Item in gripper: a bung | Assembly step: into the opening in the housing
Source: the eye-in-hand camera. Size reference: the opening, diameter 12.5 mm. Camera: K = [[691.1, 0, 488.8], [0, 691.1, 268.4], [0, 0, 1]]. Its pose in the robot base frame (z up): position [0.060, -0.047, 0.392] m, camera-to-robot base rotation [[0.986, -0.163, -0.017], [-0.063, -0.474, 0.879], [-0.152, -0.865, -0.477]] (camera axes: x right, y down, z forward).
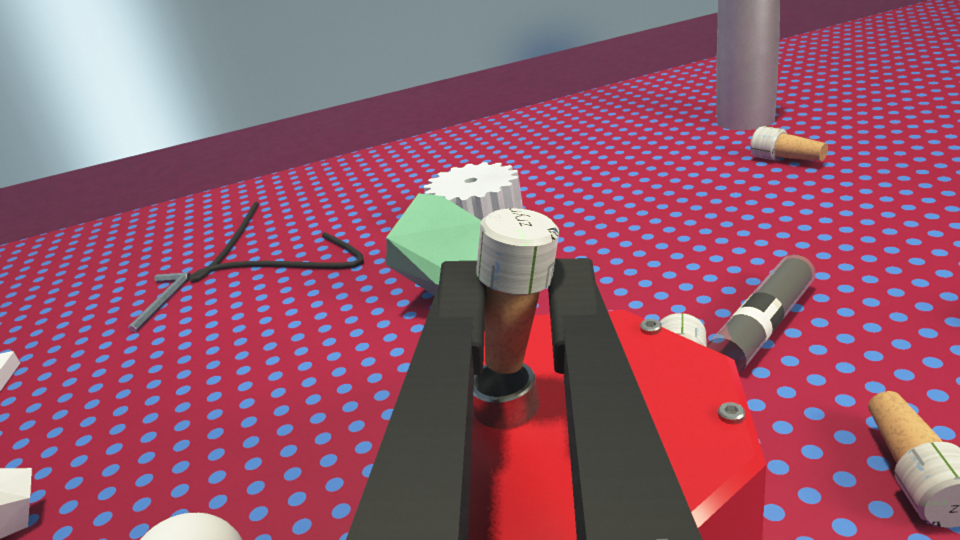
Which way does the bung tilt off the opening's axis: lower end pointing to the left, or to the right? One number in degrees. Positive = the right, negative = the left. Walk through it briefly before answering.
Lower end at (503, 361)
30 mm back along its center line: (517, 246)
If it were straight, that would be at (483, 246)
The difference has a component of 33.6 px to the right
At about 4.79 px/mm, that's 33.6 / 4.79 = 7.0 mm
Its top leans asin(7.0 / 30) = 13° that way, so its lower end points to the left
=> -13
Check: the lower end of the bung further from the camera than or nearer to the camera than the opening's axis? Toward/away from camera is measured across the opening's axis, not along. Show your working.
Lower end at (503, 361), opening at (501, 378)
Gap along the axis ≈ 2.1 mm
Pushed straight in, it lands at (505, 369)
Its miss has a component of 9.0 px further from the camera
Scale that way ≈ 2.67 px/mm
Offset = 9.0 / 2.67 = 3.4 mm
=> further
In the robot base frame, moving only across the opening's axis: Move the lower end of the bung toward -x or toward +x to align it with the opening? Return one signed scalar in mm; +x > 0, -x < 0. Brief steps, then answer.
Move to the right ≈ -1.2 mm, along [1.00, 0.03, 0.00]
Move further from the camera ≈ -3.4 mm, along [-0.03, 1.00, 0.00]
x: -1.2 × 1.0 + -3.4 × -0.03 = -1.1 mm
=> -1.1
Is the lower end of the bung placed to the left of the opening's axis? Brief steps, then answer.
Lower end at (503, 361), opening at (501, 378)
Gap along the axis ≈ 2.1 mm
Pushed straight in, it lands at (505, 369)
Its miss has a component of 5.2 px to the right
Scale that way ≈ 4.37 px/mm
Offset = 5.2 / 4.37 = 1.2 mm
=> no
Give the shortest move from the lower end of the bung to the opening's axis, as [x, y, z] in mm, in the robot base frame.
[-1.1, -3.4, 0.0]
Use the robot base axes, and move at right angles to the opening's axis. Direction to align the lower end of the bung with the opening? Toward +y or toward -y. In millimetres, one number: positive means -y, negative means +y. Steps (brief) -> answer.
Move to the right ≈ -1.2 mm, along [1.00, 0.03, 0.00]
Move further from the camera ≈ -3.4 mm, along [-0.03, 1.00, 0.00]
y: -1.2 × 0.03 + -3.4 × 1.0 = -3.4 mm
=> 3.4
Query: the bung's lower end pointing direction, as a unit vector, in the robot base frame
[-0.23, 0.03, -0.97]
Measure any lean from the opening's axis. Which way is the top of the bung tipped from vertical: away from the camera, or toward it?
toward
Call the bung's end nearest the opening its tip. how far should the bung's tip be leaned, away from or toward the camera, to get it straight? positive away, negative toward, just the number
-2°
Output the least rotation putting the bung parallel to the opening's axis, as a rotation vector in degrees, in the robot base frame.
[-1, -14, 0]
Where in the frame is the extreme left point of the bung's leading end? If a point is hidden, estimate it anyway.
(484, 361)
